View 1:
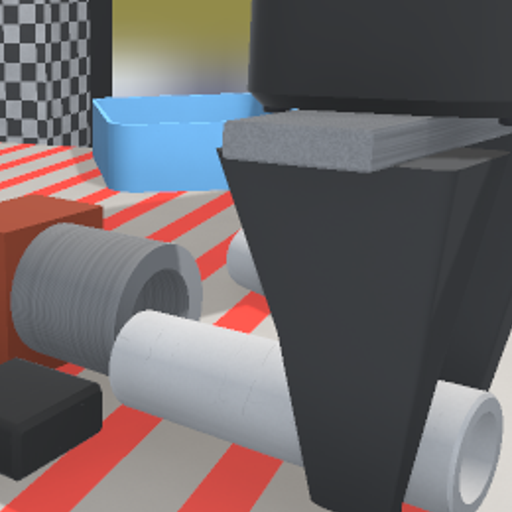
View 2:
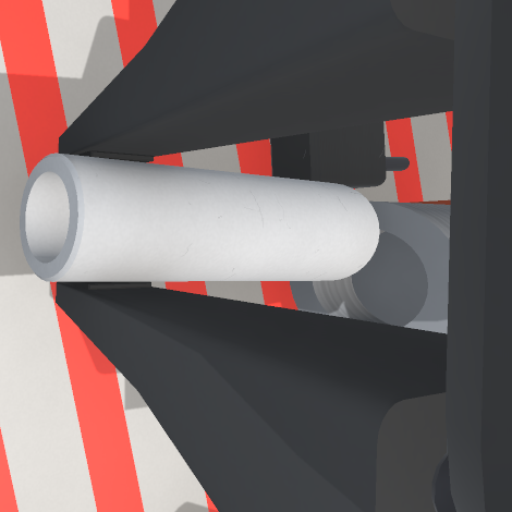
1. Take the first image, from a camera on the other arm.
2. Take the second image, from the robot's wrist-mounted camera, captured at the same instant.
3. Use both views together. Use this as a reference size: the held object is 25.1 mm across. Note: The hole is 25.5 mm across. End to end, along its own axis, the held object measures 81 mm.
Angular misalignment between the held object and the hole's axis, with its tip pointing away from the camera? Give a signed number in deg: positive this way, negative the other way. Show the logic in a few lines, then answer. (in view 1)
Tip at [141, 358]
50 mm back along its center line: [326, 413]
If it were straight, that would be at [328, 417]
The difference has a component of 3.3 px towards the camera
At about 1.93 px/mm, that's 3.3 / 1.93 = 1.7 mm
Its tail end leans asin(1.7 / 50) = 2° that way, so its tip points away from the camera
So: 2
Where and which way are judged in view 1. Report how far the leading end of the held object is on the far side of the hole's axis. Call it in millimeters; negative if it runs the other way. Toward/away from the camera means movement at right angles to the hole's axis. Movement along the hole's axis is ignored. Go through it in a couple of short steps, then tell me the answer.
View 1: tip at [141, 358], hole at [160, 316]
View 2: tip at [323, 231], hole at [363, 280]
Let g be the gap along the axis, d the offset away from view 1's camera, and s the offset downward in view 1
s ≈ 11.9 mm
In view 1 it looks -1.9 mm out along the axis: 0.83 g + 0.55 d - 0.02 s = -1.9
In view 2 it looks -12.6 mm across the axis (down is positive): 0.84 d - 0.54 s = -12.6
Solving: g = 2.9 mm, d = -7.3 mm
So: -7.3
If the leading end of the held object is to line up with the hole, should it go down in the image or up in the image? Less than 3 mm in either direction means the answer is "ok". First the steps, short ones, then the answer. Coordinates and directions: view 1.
Tip at [141, 358], hole at [160, 316]
Gap along the axis ≈ 2.8 mm
Pushed straight in, it lands at [132, 355]
Its miss has a component of 46.1 px down in the image
Scale that way ≈ 3.87 px/mm
Offset = 46.1 / 3.87 = 11.9 mm
So: up
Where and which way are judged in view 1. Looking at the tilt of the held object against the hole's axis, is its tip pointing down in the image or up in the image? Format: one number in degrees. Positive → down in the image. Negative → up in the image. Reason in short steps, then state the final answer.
Tip at [141, 358]
50 mm back along its center line: [326, 413]
If it were straight, that would be at [328, 417]
The difference has a component of 3.8 px up in the image
At about 4.68 px/mm, that's 3.8 / 4.68 = 0.8 mm
Its tail end leans asin(0.8 / 50) = 1° that way, so its tip points down in the image
So: 1
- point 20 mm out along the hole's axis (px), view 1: [227, 333]
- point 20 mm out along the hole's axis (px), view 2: [305, 282]
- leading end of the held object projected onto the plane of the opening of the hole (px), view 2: [331, 231]
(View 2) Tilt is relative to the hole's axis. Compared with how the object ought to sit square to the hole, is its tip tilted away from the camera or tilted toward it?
Away from the camera
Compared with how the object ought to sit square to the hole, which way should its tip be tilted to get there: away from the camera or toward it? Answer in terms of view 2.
Toward it
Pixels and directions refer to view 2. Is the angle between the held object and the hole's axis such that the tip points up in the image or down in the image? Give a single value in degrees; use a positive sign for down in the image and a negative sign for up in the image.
1
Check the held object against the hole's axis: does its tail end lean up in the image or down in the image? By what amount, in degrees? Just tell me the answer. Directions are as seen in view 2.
1 deg up
